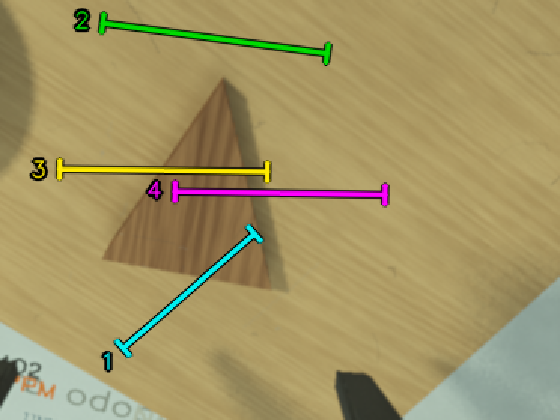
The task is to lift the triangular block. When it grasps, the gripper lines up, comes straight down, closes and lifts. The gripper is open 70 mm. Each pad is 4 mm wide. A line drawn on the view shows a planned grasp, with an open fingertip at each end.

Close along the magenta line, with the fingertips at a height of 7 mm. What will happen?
A finger hits the triangular block on the way in.
